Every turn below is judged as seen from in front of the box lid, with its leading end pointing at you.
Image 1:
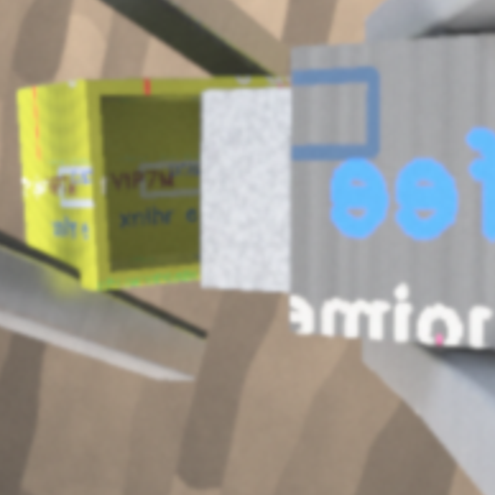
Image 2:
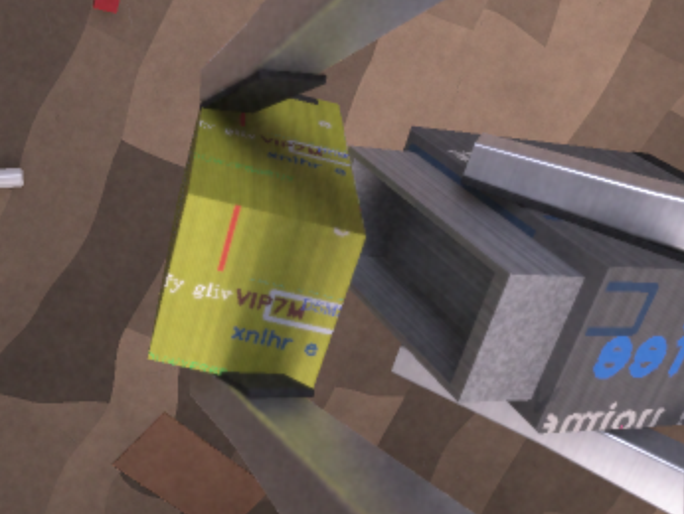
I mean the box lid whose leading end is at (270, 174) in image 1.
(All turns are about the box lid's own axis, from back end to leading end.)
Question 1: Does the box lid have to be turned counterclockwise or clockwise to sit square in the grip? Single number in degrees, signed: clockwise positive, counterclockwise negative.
27

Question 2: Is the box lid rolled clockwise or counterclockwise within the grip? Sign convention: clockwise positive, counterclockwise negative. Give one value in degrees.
-27
